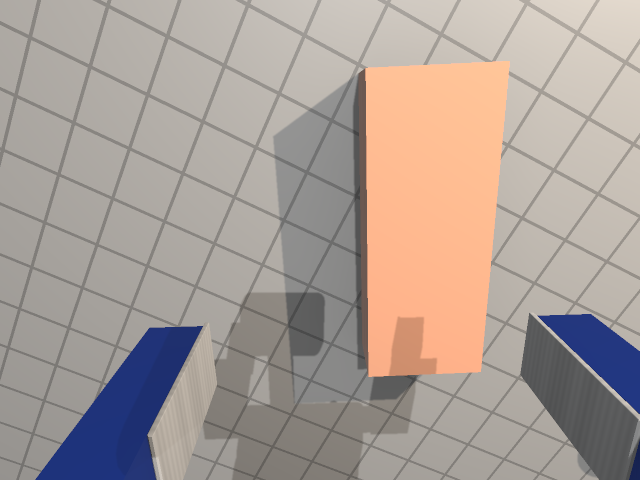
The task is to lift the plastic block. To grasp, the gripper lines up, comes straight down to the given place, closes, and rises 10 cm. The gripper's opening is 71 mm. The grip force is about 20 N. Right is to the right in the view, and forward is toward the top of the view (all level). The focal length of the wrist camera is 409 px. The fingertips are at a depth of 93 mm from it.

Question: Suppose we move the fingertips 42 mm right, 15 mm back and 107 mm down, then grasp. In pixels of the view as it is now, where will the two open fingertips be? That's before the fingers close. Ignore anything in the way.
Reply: [354, 252] and [499, 248]

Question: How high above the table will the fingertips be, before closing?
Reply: 27 mm

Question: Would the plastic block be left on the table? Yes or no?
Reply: No

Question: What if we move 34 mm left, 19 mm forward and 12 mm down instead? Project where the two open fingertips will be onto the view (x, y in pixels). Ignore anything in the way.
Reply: [77, 257] and [370, 248]

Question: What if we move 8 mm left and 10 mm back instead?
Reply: [181, 389] and [482, 379]

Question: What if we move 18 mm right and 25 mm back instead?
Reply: [292, 440] and [578, 431]

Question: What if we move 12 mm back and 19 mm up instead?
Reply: [194, 464] and [562, 453]
